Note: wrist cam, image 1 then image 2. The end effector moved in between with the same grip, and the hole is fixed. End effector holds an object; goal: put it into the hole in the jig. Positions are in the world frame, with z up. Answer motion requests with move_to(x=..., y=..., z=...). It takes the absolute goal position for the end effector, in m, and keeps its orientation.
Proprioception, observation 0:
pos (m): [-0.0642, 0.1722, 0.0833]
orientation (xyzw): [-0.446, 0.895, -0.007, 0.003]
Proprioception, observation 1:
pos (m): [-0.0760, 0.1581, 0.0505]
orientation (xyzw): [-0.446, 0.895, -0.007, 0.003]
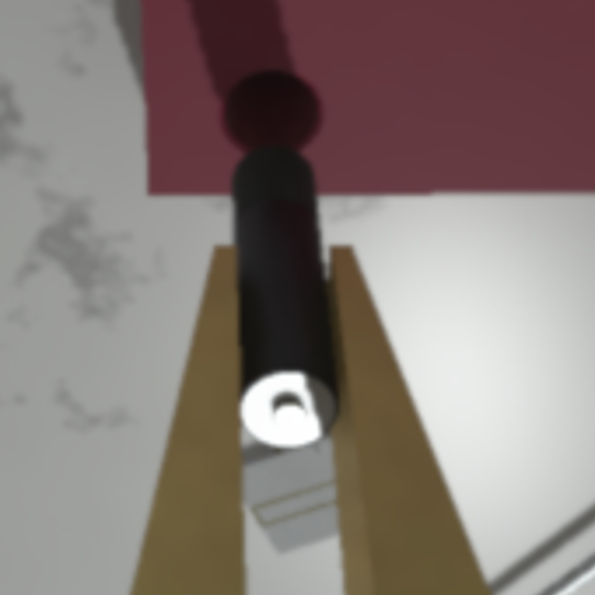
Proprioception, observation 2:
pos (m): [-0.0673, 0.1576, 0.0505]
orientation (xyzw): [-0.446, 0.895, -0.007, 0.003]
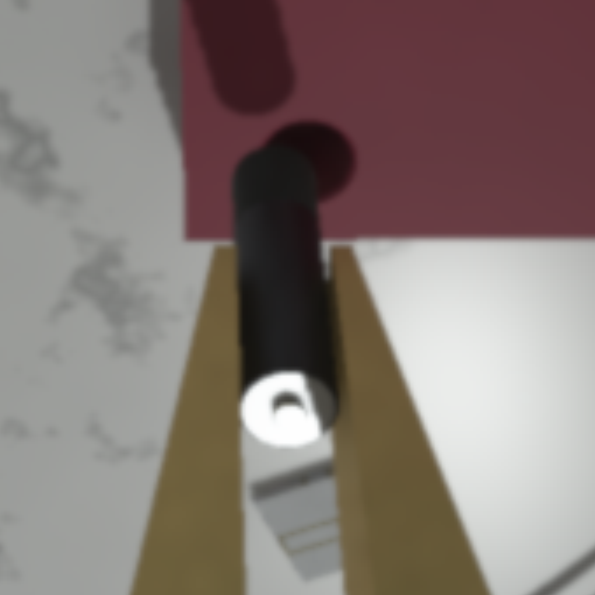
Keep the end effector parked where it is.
move_to(x=-0.0673, y=0.1576, z=0.0505)
